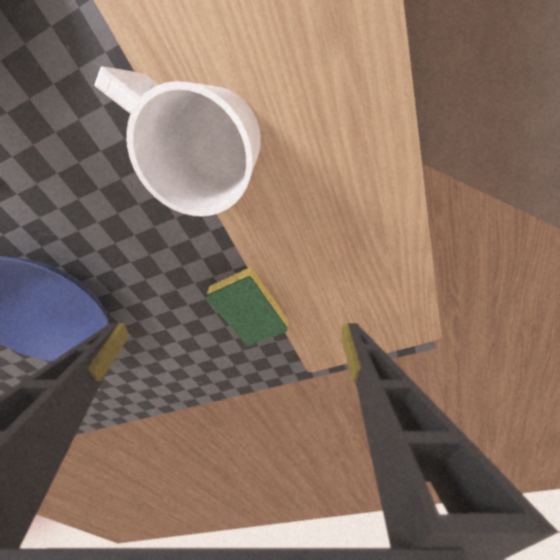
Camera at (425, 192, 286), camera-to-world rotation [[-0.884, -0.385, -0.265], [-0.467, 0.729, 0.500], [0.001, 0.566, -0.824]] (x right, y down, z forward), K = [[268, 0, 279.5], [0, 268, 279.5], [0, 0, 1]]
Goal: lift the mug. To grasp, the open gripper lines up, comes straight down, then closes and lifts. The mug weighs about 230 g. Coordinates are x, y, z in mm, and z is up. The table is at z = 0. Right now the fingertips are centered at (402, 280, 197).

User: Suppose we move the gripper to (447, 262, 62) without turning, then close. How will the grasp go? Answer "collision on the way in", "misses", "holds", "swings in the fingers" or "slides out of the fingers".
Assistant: holds
